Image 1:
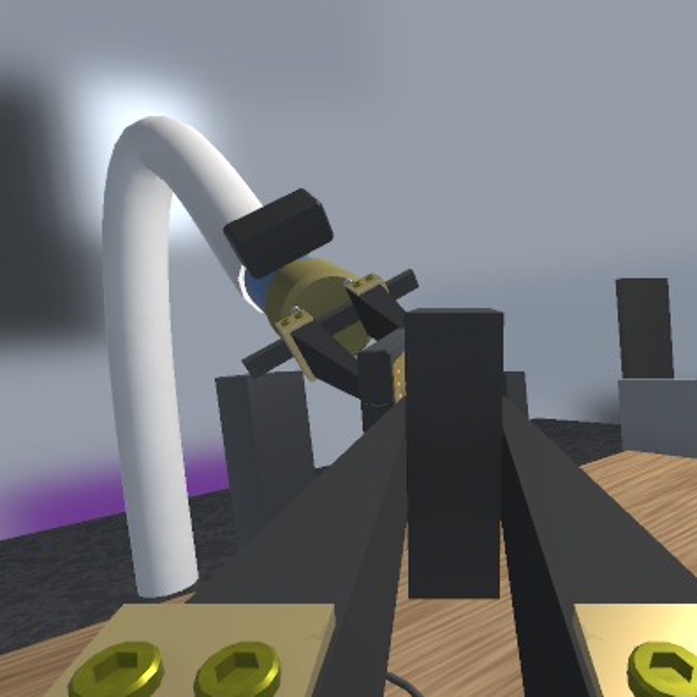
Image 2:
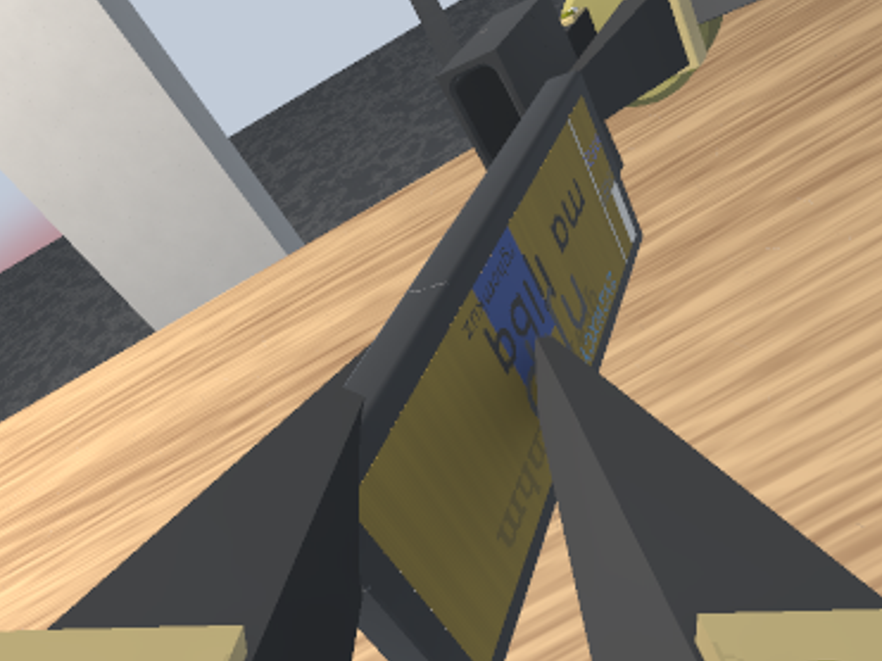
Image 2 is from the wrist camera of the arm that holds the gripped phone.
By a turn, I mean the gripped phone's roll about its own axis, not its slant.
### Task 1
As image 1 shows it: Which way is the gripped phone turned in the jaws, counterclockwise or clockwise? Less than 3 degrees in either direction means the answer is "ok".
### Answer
clockwise
